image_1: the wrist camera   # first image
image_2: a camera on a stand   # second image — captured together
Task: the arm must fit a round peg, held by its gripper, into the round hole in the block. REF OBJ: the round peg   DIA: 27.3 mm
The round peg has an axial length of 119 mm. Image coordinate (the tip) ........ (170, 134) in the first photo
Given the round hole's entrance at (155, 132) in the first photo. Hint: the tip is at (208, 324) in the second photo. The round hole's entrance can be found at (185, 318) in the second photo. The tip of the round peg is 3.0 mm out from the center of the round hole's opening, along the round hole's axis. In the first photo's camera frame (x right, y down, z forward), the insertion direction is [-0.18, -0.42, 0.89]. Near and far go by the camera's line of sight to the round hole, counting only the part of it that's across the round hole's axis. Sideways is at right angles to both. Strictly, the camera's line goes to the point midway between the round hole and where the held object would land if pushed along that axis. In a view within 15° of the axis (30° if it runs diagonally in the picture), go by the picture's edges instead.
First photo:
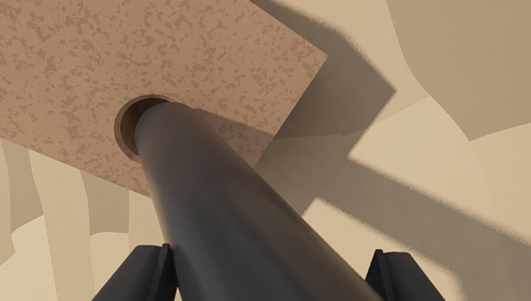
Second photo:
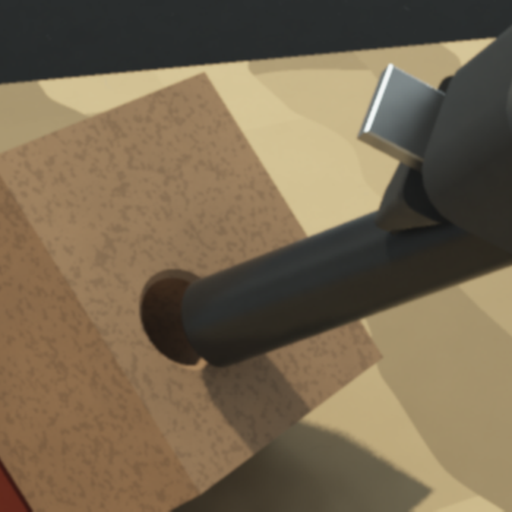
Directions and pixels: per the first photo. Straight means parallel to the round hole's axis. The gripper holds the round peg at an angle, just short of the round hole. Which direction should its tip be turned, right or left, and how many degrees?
Right, 12 degrees
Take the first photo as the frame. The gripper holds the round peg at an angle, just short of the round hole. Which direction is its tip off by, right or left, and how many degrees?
Left, 12 degrees
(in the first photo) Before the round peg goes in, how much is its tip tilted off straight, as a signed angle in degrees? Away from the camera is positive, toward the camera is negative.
+8°
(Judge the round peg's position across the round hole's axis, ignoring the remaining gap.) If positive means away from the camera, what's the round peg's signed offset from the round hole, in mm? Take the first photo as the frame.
-1.9 mm
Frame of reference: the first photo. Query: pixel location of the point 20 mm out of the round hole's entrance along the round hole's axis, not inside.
(149, 153)
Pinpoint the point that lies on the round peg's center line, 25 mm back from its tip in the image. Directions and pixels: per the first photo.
(183, 155)
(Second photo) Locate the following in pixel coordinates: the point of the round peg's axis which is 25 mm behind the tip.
(275, 300)
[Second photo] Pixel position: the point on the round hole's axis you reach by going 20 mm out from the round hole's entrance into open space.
(225, 292)
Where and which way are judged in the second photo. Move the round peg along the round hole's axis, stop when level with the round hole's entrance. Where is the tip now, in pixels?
(202, 328)
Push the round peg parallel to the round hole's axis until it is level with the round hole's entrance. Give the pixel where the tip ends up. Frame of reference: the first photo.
(170, 131)
